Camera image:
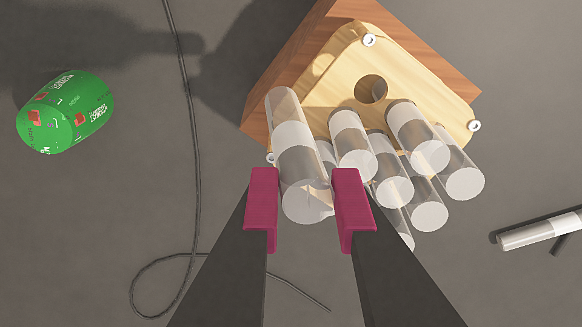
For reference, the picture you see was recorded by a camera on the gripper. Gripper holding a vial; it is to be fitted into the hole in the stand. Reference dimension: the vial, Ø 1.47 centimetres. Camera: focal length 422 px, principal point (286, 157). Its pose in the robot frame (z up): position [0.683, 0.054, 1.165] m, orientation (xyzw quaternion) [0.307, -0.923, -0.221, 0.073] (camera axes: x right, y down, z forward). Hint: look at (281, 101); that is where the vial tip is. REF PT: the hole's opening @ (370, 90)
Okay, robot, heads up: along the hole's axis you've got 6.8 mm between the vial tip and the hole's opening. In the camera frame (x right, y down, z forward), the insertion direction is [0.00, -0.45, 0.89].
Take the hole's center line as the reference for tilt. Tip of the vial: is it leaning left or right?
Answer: Left.
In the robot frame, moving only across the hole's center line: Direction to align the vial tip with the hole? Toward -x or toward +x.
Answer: -x
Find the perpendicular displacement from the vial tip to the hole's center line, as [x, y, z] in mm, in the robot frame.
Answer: [-30.7, -26.3, 0.0]
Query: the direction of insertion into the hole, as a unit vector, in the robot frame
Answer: [0.00, 0.00, -1.00]
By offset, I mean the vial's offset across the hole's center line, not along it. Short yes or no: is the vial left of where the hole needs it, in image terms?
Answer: Yes
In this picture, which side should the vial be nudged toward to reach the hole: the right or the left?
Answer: It should be nudged toward the right.
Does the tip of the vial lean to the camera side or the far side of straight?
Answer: It leans to the camera side, by 2°.
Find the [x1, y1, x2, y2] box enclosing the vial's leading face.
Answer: [266, 87, 295, 115]
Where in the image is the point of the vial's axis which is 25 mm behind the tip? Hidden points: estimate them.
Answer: (287, 123)
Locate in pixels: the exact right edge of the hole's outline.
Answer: (387, 86)
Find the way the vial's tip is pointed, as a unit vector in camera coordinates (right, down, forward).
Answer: [-0.10, -0.45, 0.89]
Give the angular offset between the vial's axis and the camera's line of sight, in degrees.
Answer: 20
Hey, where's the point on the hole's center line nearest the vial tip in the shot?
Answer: (373, 95)
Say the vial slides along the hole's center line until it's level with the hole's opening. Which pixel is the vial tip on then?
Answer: (281, 96)
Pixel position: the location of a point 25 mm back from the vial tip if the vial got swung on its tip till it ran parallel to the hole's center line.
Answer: (280, 123)
